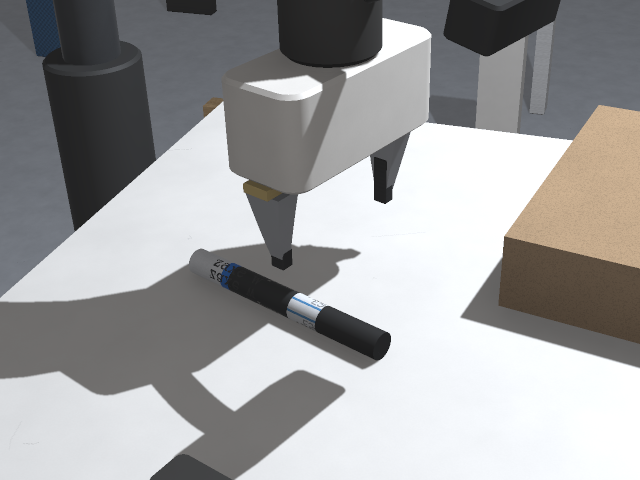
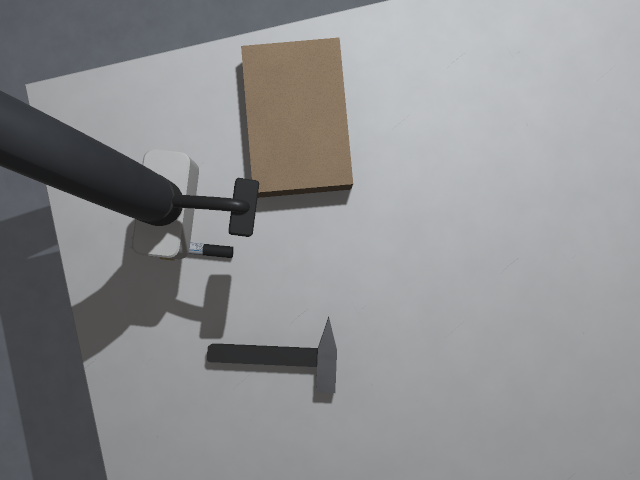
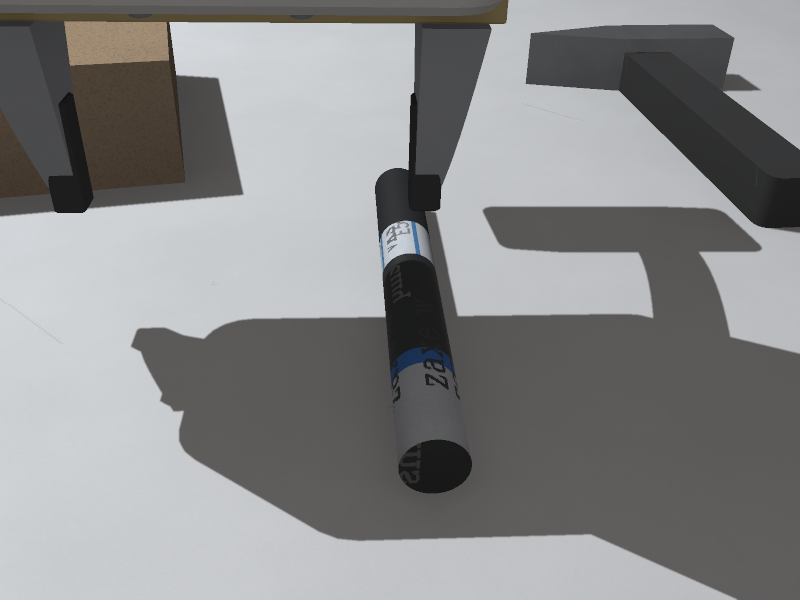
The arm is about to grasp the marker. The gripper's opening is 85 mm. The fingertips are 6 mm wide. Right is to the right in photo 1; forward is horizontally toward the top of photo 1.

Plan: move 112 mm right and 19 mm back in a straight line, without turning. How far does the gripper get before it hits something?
About 85 mm
